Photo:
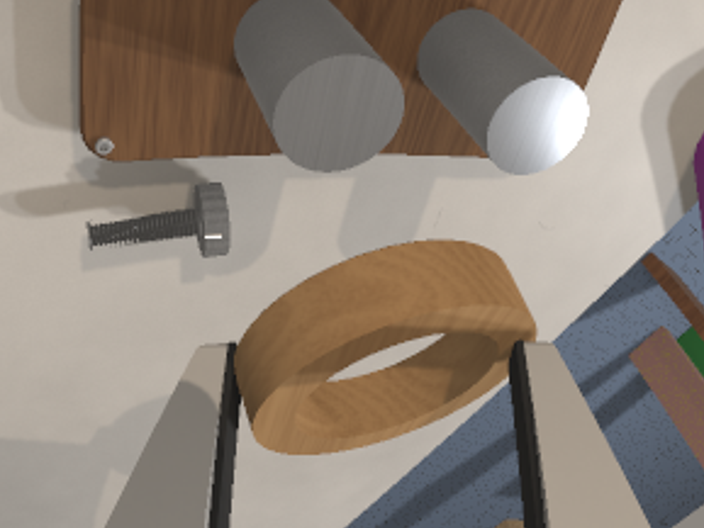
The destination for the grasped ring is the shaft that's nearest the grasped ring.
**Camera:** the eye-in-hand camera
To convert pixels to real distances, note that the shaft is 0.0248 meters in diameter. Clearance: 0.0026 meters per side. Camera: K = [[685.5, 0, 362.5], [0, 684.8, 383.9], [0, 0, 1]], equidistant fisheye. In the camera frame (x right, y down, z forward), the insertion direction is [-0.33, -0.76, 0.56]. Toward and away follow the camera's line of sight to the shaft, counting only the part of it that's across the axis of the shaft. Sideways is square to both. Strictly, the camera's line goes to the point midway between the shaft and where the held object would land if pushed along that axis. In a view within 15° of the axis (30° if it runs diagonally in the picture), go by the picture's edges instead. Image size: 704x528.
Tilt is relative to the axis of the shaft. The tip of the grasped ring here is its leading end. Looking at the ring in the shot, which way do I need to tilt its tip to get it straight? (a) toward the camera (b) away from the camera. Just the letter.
b
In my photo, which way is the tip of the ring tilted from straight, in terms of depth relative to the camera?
Toward the camera
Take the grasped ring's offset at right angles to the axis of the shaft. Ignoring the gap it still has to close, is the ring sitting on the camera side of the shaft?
No
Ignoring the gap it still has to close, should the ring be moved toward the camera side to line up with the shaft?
Yes
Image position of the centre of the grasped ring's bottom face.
[374, 329]
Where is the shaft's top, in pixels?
[340, 116]
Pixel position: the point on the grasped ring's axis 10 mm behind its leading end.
[398, 390]
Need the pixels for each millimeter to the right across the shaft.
5.5
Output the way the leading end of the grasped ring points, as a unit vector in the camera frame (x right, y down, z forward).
[-0.33, -0.87, 0.37]
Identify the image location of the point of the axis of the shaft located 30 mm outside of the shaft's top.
[402, 213]
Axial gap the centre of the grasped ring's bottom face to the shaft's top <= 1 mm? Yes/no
no
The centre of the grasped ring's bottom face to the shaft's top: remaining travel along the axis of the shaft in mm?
43 mm
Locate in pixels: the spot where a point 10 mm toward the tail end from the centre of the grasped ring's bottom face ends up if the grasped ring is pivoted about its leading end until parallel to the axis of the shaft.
[399, 382]
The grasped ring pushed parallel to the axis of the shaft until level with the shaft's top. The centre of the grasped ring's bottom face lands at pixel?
[295, 168]
